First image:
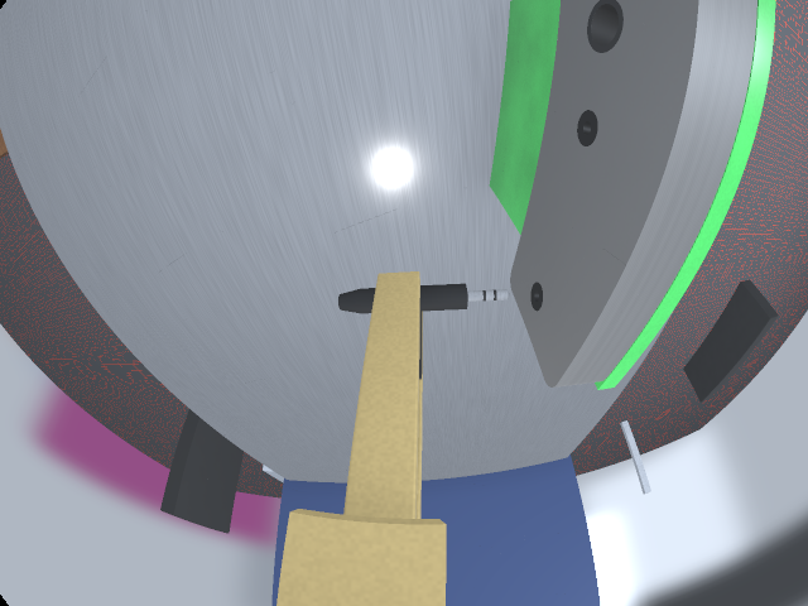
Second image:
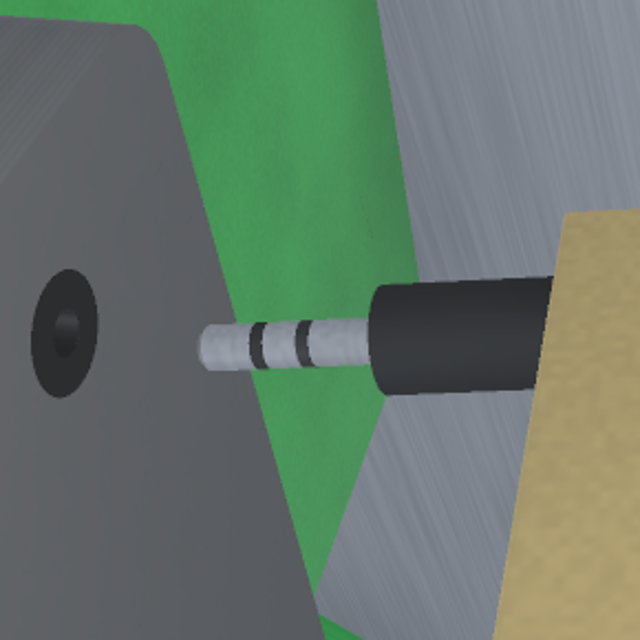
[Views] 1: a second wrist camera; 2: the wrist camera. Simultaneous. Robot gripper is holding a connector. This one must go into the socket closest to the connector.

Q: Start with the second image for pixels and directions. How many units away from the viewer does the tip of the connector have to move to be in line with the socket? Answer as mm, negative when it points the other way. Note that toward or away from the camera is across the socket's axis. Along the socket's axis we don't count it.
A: -0.6
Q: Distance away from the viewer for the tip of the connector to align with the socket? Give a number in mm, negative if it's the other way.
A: -0.6
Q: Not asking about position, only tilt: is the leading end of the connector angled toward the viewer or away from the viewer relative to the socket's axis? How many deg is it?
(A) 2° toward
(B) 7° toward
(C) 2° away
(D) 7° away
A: C
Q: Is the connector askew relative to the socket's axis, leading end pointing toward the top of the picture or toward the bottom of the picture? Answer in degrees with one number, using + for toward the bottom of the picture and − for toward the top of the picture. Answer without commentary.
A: 7
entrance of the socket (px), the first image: (536, 296)
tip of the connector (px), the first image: (508, 294)
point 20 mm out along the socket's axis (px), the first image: (480, 296)
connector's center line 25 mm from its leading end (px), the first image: (432, 297)
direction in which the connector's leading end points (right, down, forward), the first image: [1.00, -0.04, -0.09]
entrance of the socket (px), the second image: (65, 333)
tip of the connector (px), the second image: (204, 348)
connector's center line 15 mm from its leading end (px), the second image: (399, 339)
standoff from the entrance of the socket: 10.5 mm
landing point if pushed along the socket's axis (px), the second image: (69, 337)
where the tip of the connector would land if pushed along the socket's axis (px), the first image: (537, 294)
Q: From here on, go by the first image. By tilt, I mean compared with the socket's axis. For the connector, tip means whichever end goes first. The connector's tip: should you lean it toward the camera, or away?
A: away
